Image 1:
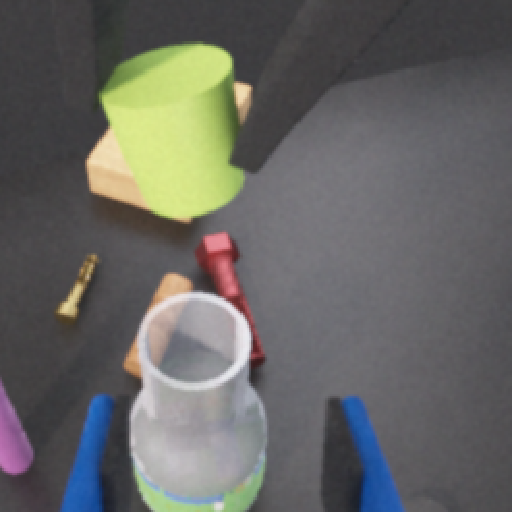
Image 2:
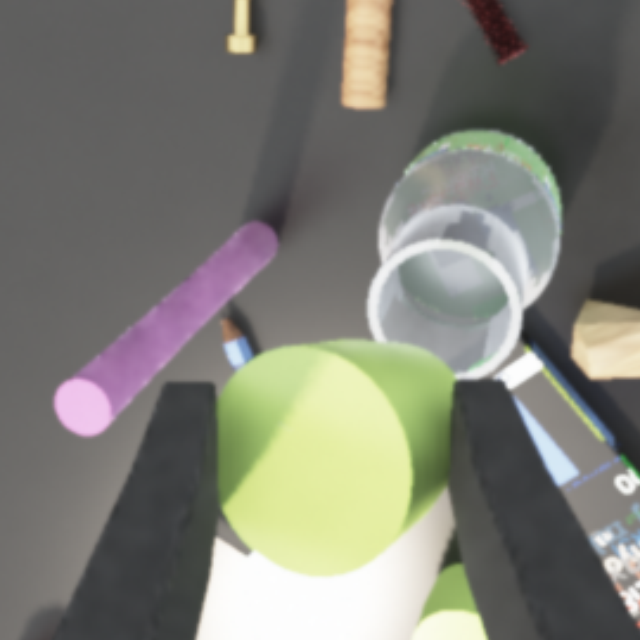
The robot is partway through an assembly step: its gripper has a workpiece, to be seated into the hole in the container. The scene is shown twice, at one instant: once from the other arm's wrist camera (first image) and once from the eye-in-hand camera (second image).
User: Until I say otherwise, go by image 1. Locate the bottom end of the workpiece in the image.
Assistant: [194, 187]

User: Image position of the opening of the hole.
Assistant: [193, 339]

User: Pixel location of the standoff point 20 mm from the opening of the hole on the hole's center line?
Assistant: [192, 307]

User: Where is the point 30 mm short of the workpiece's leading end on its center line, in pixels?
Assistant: [169, 92]

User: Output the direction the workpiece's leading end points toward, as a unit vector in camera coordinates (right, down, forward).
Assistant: [0.19, 0.69, 0.70]

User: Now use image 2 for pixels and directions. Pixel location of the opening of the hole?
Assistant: [443, 313]

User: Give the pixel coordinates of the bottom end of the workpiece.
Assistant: [399, 419]

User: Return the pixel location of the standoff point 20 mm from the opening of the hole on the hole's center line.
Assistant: [433, 342]

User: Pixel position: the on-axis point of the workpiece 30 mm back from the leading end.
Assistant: [320, 455]

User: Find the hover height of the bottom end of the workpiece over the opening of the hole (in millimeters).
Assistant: 72.0 mm

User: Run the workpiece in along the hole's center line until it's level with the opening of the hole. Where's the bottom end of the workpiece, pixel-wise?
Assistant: [443, 292]

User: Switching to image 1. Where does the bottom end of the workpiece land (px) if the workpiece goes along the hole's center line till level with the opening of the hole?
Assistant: [198, 326]

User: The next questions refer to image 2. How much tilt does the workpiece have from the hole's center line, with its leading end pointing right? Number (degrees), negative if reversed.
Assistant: 18

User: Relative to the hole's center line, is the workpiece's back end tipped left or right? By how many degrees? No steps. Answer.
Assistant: Left, 18°

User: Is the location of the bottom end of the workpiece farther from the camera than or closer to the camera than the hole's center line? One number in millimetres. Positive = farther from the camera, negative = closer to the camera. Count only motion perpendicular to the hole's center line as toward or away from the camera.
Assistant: -5.3

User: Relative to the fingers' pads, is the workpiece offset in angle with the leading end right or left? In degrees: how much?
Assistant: Right, 29°

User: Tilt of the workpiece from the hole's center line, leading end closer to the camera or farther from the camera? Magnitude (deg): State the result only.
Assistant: Farther, 8°

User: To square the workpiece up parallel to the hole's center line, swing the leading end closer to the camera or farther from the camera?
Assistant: Closer
